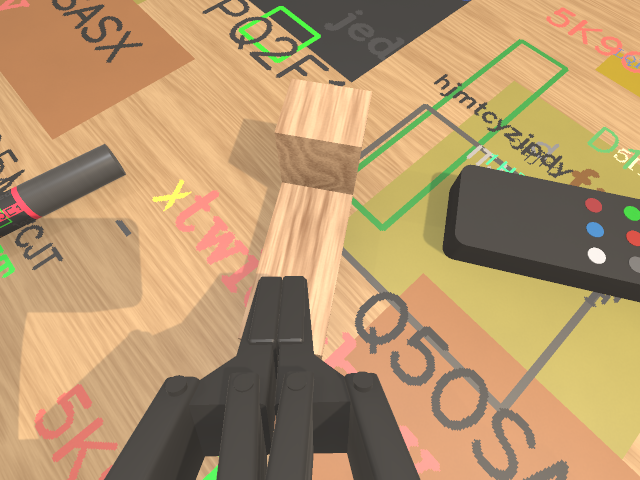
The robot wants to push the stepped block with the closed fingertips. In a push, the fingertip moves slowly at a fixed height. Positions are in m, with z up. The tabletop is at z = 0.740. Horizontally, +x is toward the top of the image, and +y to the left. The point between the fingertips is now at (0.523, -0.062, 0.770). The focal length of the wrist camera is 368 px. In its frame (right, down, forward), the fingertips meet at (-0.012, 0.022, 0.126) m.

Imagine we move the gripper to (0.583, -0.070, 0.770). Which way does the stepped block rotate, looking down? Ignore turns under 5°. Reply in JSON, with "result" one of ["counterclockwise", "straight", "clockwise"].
{"result": "straight"}
